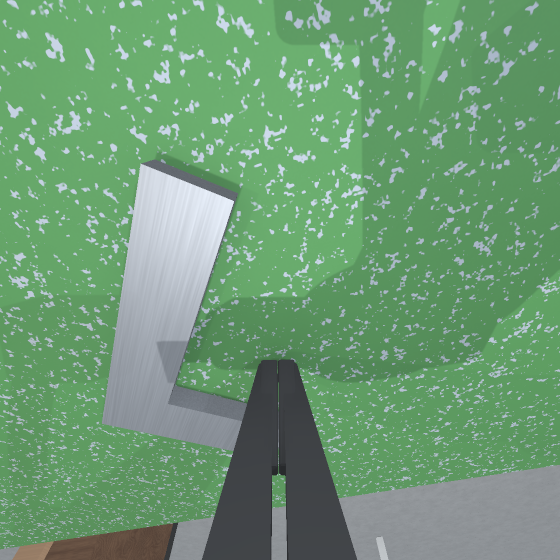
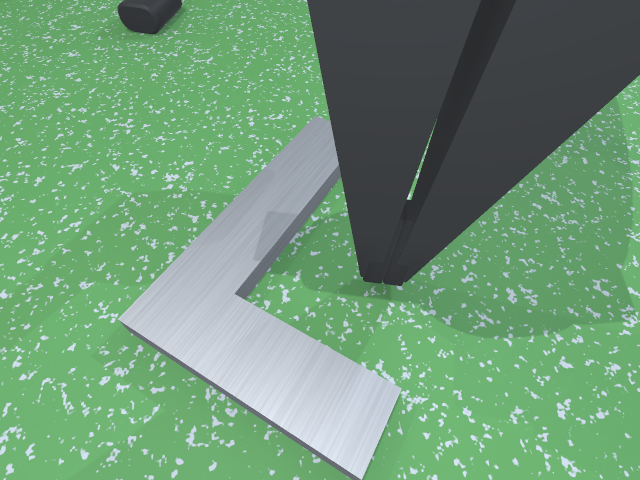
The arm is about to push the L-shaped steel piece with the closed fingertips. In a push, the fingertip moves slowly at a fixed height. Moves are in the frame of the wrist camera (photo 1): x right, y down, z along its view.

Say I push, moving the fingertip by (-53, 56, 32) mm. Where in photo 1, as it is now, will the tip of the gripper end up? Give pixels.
(188, 444)

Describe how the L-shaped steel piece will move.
It slides, and turns clockwise by about 30° (seen from above).
